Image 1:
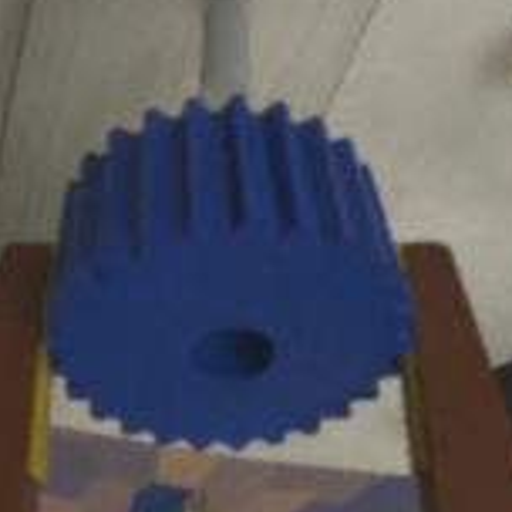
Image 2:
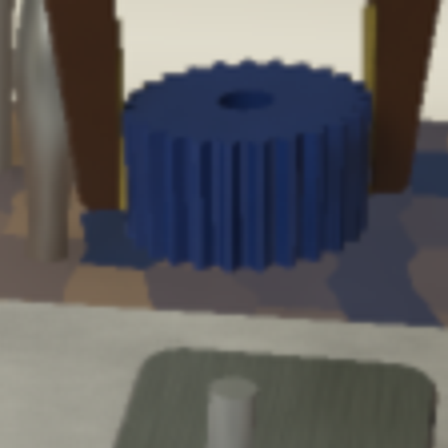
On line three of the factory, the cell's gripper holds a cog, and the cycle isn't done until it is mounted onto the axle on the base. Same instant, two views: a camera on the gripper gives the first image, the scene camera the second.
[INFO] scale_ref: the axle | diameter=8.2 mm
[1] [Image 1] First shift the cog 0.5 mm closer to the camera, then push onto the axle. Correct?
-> Not yet. That move goes the wrong way. Tilt the cog's rear end 3 degrees left, pivoting on its leading end. Move the cog 0.5 mm farther from the camera. Then slide it straight on.
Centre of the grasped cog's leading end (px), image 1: [221, 228]
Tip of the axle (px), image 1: [224, 102]
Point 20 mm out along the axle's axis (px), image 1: [224, 186]
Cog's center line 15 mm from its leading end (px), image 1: [229, 321]
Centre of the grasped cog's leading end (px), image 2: [246, 224]
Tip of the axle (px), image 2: [233, 388]
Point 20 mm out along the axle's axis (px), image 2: [239, 275]
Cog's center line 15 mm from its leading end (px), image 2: [246, 131]
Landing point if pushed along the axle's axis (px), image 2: [236, 389]
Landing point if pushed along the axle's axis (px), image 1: [221, 99]
